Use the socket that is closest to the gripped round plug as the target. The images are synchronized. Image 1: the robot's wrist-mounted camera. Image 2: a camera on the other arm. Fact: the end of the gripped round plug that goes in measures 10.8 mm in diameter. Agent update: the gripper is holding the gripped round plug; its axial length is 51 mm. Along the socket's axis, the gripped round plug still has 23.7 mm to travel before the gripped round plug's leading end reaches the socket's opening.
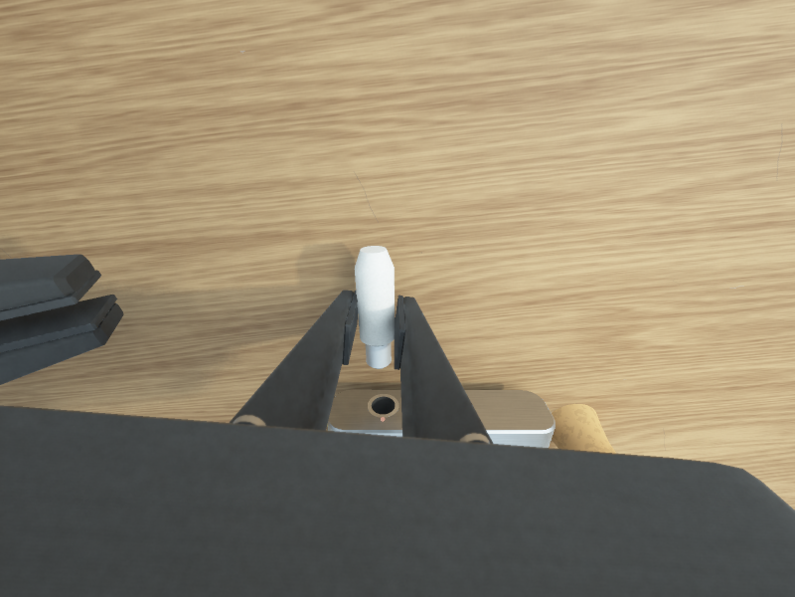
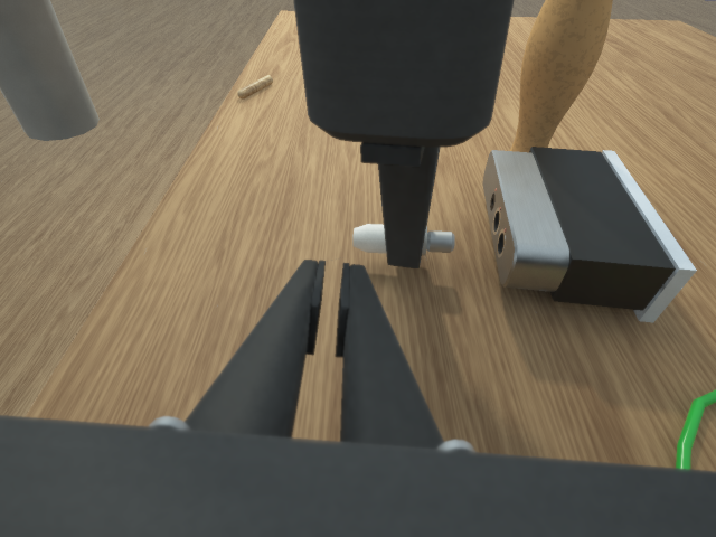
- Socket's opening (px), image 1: (383, 405)
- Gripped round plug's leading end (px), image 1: (379, 363)
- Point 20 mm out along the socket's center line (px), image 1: (382, 371)
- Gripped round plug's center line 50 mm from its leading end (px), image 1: (373, 252)
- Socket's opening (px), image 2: (501, 243)
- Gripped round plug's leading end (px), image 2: (453, 242)
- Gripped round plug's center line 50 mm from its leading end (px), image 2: (356, 237)
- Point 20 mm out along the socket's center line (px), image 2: (461, 239)
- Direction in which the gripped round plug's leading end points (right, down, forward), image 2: [1.00, 0.06, -0.08]
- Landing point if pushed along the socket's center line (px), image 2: (501, 246)
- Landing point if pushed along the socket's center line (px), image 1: (379, 403)
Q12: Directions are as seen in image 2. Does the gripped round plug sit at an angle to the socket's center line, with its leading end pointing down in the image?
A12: No
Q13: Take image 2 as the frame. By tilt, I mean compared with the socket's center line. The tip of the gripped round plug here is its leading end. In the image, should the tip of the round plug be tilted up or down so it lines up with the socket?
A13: down
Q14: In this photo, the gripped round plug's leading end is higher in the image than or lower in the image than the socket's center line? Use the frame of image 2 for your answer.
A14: Lower
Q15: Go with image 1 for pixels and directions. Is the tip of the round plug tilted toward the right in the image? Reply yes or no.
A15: yes
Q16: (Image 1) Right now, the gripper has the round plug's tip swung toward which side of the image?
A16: Right
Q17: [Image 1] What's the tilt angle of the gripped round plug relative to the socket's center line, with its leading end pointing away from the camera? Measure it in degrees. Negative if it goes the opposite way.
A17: -2
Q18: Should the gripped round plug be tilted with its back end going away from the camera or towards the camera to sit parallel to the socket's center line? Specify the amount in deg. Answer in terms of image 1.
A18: Towards, 2°
